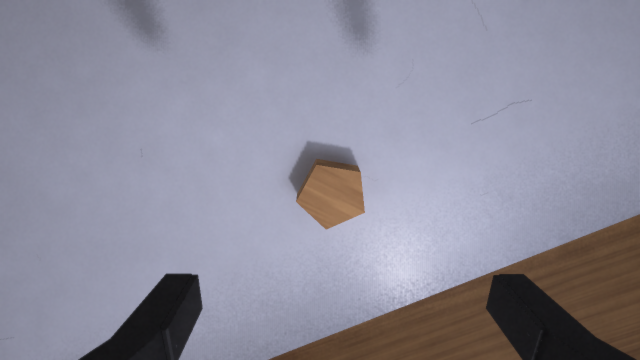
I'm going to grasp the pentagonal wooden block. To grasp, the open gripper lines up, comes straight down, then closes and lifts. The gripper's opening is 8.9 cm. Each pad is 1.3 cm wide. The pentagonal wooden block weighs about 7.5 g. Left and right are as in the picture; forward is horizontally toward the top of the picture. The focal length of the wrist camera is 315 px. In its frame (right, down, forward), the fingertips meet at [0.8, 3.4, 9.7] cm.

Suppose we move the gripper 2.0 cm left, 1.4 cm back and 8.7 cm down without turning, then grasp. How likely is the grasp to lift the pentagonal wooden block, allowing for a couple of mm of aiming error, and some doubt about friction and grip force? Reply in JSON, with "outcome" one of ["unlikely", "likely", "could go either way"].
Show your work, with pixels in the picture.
Open fingertips: [220, 211] and [373, 212]
Their height above the table: 0.6 cm
Way in: clear.
The fingers overlap it by 0.6 cm from their tips.
Width at the pads: 2.8 cm
Once gripped, the pads press on it about 20° from head-on.
Weight: about 7.5 g
Center of mass: [332, 192], 1.1 cm horizontally from the middle of where it's gripped
The pads can hold that.
Answer: {"outcome": "likely"}

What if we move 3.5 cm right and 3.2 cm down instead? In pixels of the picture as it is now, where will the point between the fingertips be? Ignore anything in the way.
[425, 238]

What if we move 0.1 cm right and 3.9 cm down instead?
[339, 230]

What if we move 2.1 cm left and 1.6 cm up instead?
[270, 332]
